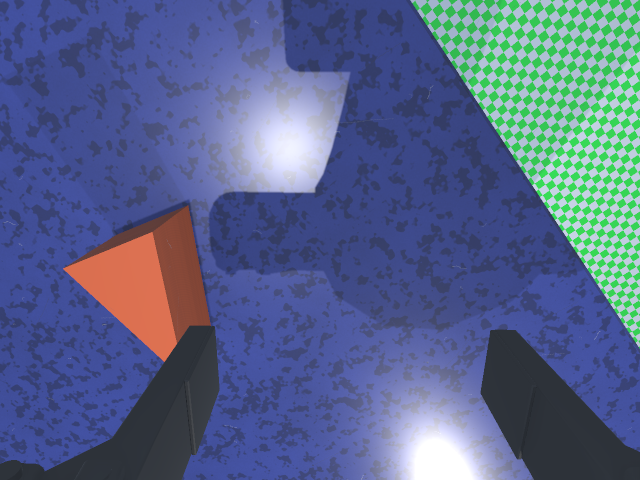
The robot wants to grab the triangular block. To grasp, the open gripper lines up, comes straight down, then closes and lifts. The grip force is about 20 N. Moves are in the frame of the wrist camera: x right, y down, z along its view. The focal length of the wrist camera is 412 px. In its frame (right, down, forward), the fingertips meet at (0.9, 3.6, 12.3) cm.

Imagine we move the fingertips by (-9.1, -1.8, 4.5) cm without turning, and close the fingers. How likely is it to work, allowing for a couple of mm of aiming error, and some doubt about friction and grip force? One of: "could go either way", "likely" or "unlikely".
could go either way

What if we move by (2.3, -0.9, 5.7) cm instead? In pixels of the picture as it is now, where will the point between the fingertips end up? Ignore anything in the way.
(393, 300)

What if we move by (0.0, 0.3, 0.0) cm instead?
(352, 371)
